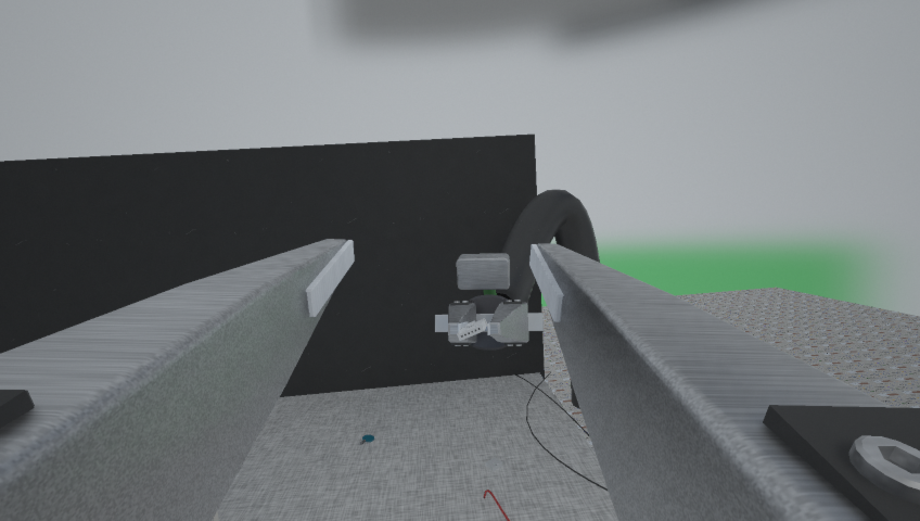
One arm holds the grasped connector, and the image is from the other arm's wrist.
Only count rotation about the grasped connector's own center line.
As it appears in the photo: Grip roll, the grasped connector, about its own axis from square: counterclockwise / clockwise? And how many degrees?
22° counterclockwise
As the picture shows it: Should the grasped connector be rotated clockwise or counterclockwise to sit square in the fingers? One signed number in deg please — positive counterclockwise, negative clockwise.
-22
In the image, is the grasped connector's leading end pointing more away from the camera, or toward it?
Toward
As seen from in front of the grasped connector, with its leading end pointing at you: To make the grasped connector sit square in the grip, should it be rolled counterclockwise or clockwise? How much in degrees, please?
22° clockwise
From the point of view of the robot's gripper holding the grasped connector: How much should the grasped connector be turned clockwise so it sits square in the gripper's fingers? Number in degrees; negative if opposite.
-22
